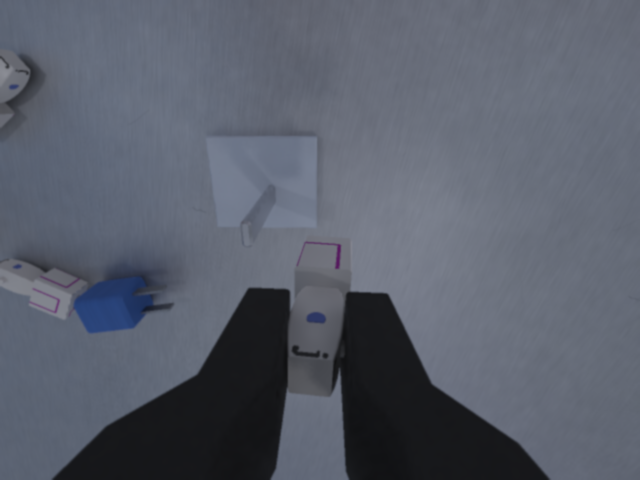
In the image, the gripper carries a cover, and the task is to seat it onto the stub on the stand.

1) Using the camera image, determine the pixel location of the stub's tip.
(246, 235)
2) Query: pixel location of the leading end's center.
(327, 265)
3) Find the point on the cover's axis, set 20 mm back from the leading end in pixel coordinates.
(321, 301)
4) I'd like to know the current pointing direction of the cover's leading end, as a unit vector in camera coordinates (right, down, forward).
[0.09, -0.39, 0.92]
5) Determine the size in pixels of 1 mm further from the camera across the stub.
2.6
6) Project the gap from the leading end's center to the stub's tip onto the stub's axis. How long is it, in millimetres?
10 mm
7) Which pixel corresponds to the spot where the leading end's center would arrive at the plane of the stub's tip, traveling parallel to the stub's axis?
(327, 252)
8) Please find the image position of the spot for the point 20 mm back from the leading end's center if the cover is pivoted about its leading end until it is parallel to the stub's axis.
(327, 301)
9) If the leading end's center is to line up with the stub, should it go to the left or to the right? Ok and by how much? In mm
29 mm left
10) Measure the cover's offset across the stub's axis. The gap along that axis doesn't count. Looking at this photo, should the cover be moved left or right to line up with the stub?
It should be moved left.
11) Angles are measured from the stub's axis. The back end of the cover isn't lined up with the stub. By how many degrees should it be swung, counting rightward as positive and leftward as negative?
+4°
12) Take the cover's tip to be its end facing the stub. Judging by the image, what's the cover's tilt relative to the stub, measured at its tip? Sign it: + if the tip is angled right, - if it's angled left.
4°
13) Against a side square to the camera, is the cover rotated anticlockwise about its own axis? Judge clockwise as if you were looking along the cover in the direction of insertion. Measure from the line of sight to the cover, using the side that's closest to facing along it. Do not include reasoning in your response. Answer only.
yes
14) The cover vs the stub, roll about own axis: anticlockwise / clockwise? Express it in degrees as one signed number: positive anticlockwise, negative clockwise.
-2
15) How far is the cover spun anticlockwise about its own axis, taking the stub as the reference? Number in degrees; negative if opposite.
-2
